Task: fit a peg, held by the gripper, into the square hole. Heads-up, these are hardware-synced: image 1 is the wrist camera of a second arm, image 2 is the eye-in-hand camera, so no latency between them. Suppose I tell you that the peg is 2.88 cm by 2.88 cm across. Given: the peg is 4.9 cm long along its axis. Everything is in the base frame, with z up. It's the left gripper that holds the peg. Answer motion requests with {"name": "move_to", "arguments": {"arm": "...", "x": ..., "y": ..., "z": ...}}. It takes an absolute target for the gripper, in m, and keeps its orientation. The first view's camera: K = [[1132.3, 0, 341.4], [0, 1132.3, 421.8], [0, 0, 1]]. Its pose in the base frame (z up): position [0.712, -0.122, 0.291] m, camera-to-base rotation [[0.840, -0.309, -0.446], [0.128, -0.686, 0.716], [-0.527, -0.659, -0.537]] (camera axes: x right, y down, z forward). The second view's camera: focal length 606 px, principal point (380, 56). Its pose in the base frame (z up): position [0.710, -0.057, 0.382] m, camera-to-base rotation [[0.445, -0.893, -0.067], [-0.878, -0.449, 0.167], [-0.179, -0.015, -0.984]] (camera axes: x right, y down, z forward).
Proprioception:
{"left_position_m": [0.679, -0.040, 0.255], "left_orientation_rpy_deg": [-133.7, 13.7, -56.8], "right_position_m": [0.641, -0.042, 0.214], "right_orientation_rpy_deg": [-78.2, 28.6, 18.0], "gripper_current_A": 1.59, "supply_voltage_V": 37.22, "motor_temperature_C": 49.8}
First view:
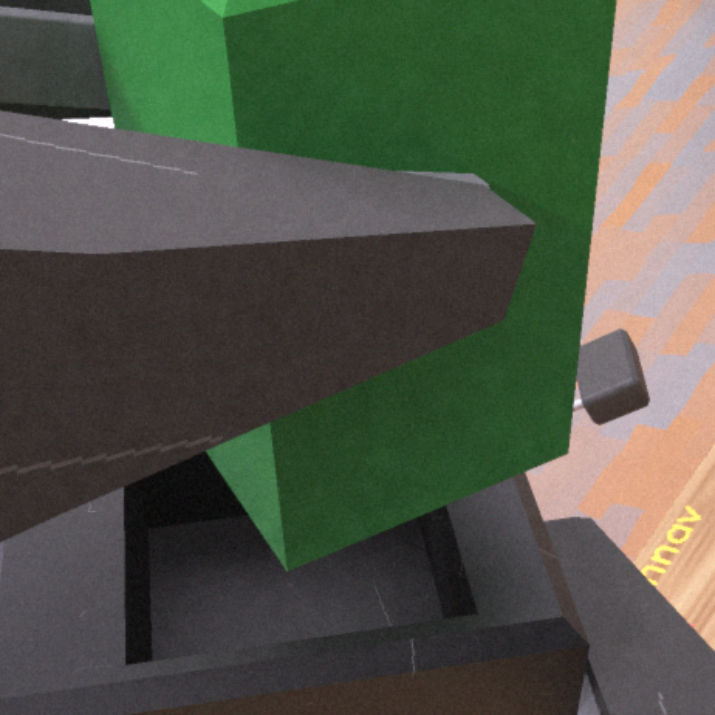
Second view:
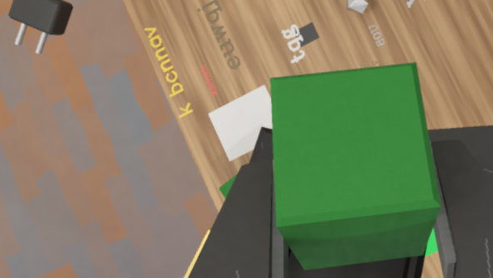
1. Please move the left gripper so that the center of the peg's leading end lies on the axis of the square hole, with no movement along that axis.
{"name": "move_to", "arguments": {"arm": "left", "x": 0.672, "y": -0.042, "z": 0.259}}
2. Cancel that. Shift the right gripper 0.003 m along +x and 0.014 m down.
{"name": "move_to", "arguments": {"arm": "right", "x": 0.644, "y": -0.042, "z": 0.200}}
